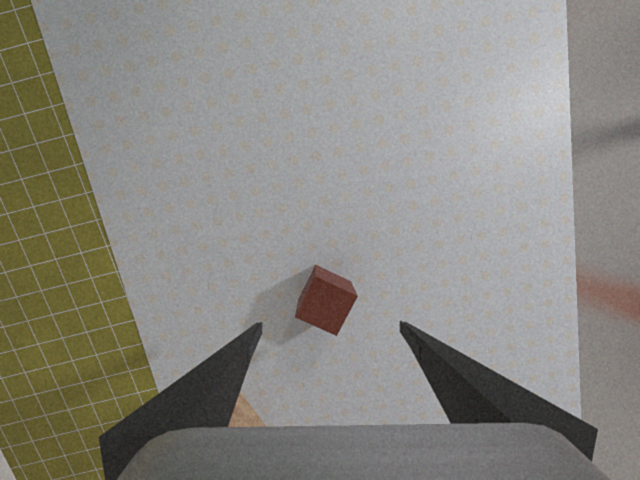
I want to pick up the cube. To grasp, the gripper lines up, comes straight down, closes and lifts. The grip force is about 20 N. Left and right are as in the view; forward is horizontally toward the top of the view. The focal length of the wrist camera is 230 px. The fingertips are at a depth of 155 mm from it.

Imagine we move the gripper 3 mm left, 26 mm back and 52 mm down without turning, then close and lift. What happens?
It slips out as the fingers close.

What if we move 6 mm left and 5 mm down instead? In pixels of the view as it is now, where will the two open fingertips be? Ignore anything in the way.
(256, 323) and (388, 322)

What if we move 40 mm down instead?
(273, 302) and (382, 301)

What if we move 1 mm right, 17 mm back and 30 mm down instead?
(272, 327) and (386, 326)

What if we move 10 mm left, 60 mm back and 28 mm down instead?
(260, 378) and (371, 377)

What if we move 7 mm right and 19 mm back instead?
(274, 353) and (408, 352)

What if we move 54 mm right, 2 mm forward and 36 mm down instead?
(338, 301) and (448, 300)

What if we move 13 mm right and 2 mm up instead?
(281, 328) and (418, 327)
